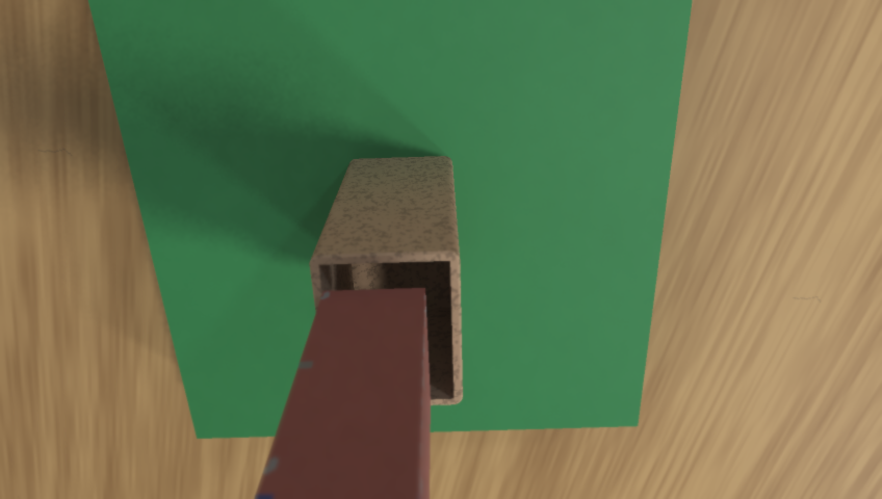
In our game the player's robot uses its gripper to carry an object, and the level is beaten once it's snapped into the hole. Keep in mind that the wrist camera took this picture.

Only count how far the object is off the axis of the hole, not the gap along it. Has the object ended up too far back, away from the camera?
Yes
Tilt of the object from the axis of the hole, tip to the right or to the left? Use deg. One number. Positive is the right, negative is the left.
0.0
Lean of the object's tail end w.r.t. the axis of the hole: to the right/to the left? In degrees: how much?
0.0°
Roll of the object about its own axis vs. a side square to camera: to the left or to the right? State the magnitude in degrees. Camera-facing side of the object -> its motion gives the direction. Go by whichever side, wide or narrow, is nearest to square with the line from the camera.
left, 10.8°
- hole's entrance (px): [389, 335]
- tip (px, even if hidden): [379, 345]
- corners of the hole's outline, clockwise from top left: [318, 264], [450, 260], [454, 398], [335, 402]
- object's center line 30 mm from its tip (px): [363, 459]
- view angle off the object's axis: 33.9°
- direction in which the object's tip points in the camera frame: [-0.01, -0.42, 0.91]
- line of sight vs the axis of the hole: 33.0°
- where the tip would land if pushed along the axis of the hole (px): [380, 342]
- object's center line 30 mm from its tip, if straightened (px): [363, 460]
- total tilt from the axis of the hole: 0.1°
